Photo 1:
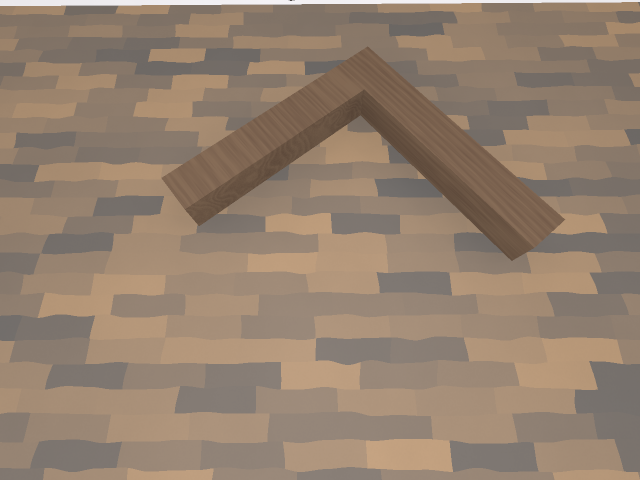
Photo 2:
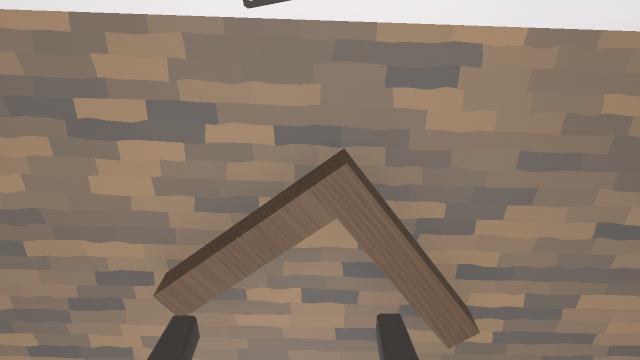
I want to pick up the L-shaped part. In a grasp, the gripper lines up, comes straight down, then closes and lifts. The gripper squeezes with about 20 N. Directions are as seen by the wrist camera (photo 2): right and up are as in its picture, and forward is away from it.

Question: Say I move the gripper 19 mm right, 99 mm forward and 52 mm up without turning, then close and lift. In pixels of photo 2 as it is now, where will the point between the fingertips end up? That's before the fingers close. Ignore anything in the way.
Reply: (336, 165)

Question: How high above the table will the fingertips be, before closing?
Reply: 7 mm

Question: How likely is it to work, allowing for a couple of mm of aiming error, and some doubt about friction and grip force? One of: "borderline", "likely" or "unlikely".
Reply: unlikely

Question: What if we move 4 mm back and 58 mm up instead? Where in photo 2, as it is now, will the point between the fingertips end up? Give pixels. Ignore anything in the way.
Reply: (286, 130)

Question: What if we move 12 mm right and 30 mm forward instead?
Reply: (324, 296)

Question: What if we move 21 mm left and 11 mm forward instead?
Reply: (225, 313)

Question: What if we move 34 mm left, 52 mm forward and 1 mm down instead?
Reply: (218, 283)

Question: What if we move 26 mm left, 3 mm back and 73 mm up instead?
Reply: (195, 78)
